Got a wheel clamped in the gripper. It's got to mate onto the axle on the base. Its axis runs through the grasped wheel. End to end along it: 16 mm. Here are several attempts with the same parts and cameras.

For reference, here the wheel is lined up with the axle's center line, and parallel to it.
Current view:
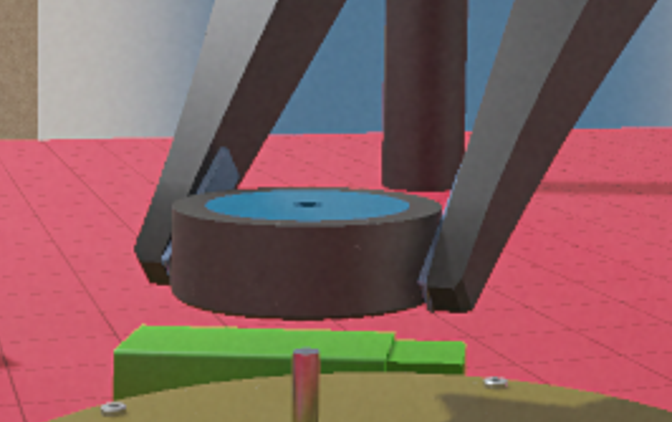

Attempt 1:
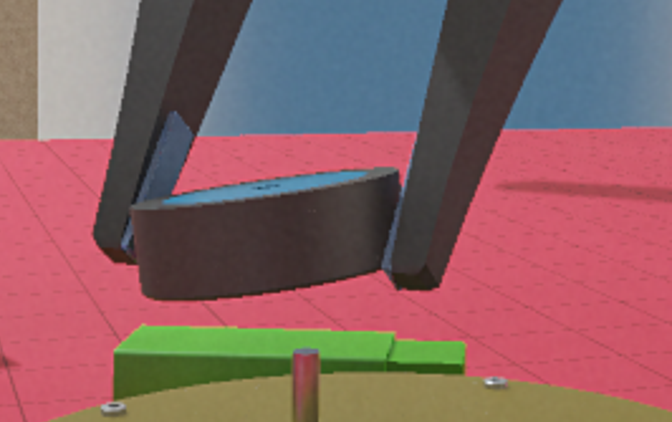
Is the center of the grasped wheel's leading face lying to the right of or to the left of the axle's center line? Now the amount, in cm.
Left, 0.5 cm
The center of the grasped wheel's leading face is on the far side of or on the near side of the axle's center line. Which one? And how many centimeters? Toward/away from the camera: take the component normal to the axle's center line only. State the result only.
Near side, 0.1 cm
